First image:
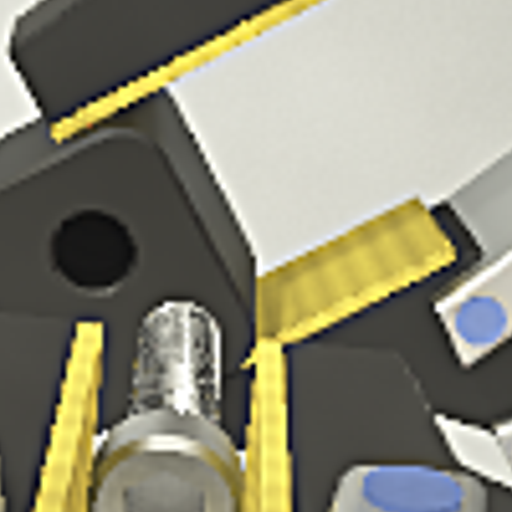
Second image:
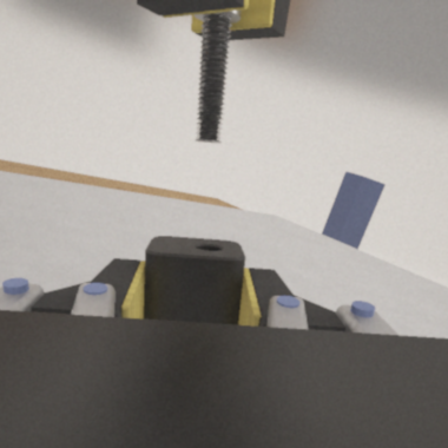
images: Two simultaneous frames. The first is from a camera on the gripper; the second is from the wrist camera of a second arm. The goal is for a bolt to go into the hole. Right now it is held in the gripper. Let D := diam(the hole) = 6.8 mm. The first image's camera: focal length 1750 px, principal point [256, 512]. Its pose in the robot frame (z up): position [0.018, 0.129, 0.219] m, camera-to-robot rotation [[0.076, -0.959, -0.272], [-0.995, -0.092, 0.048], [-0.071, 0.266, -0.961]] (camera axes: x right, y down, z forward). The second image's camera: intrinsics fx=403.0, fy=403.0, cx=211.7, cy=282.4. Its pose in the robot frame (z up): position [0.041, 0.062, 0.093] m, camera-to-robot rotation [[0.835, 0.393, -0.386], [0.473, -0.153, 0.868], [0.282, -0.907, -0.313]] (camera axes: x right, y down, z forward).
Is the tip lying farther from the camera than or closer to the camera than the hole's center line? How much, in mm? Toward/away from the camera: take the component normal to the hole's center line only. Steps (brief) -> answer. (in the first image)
The first image: tip at [180, 340], hole at [93, 253]
The second image: tip at [208, 142], hole at [209, 247]
Let g be the gap along the axis, d the offset away from the first image's camera, and s the offset to the right in the first image
s ≈ 7.9 mm
In the first image it looks 4.4 mm out along the axis: 0.32 g + 0.94 d - 0.08 s = 4.4
In the second image it looks 22.5 mm out along the axis: 0.97 g + 0.13 d - 0.19 s = 22.5
Solving: g = 25.2 mm, d = -3.2 mm
So: closer, 3.2 mm
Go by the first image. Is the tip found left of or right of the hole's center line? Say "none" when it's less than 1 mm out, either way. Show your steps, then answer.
Tip at [180, 340], hole at [93, 253]
Gap along the axis ≈ 25.0 mm
Pushed straight in, it lands at [190, 234]
Its miss has a component of 92.9 px right
Scale that way ≈ 11.73 px/mm
Offset = 92.9 / 11.73 = 7.9 mm
So: right
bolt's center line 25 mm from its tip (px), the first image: [166, 490]
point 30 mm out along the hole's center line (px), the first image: [59, 387]
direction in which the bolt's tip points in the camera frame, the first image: [-0.01, -0.45, 0.89]
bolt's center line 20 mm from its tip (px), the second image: [215, 37]
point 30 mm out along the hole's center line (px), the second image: [219, 121]
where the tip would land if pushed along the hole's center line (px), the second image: [200, 254]
